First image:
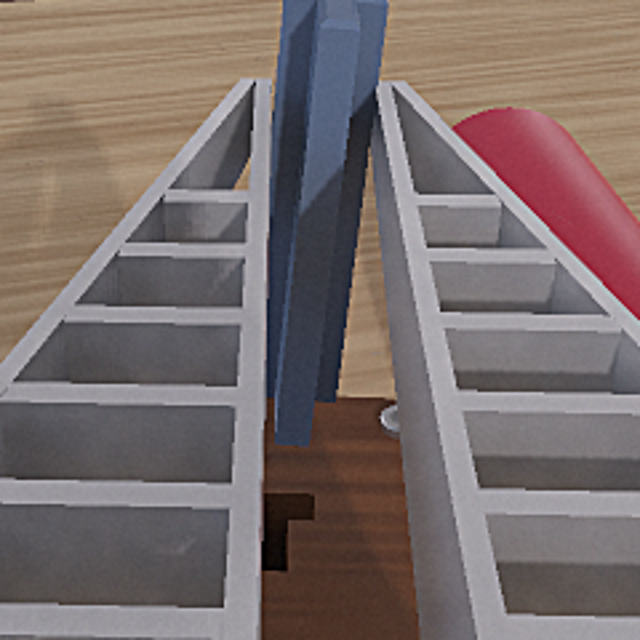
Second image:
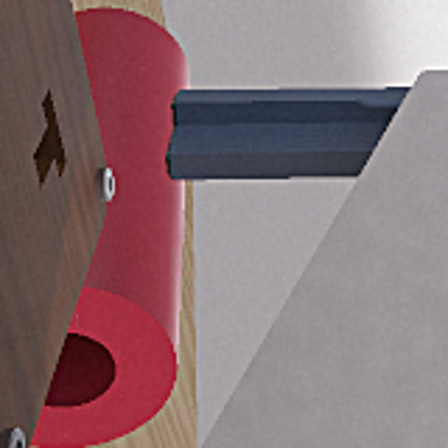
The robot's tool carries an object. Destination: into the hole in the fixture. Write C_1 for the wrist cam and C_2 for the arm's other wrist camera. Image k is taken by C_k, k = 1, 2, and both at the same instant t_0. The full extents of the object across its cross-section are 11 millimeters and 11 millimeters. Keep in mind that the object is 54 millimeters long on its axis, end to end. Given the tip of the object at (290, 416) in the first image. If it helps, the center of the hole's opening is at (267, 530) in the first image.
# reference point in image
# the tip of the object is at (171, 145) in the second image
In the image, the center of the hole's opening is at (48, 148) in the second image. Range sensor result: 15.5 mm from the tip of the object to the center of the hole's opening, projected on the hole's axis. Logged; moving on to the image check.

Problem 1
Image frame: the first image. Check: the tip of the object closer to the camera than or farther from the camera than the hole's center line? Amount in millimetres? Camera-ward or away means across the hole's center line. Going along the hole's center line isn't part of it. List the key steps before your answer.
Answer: The first image: leading end at (290, 416), hole at (267, 530)
The second image: leading end at (171, 145), hole at (48, 148)
Let g be the gap along the axis, d the offset away from the first image's camera, and s the offset to the right in the first image
s ≈ 2.5 mm
In the first image it looks 12.4 mm out along the axis: 0.68 g + 0.73 d - 0.01 s = 12.4
In the second image it looks 15.8 mm out along the axis: 0.96 g + 0.25 d + 0.15 s = 15.8
Solving: g = 15.4 mm, d = 2.7 mm
So: Farther, 2.7 mm
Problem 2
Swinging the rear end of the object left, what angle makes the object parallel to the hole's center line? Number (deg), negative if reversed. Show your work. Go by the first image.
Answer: Leading end at (290, 416)
50 mm back along its center line: (334, 37)
If it were straight, that would be at (299, 35)
The difference has a component of 35.1 px right
At about 9.61 px/mm, that's 35.1 / 9.61 = 3.7 mm
Its rear end leans asin(3.7 / 50) = 4° that way, so its leading end points left
So: +4
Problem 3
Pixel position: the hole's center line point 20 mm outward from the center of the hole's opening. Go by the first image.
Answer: (269, 400)
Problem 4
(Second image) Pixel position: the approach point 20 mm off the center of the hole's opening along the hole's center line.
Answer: (199, 136)
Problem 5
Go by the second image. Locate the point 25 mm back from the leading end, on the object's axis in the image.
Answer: (356, 142)
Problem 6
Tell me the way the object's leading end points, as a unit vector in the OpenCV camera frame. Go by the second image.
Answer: [-1.00, 0.01, -0.05]
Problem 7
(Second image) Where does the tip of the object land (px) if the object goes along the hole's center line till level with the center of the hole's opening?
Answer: (56, 154)
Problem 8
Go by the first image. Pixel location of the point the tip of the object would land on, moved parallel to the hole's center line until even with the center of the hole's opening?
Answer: (288, 514)
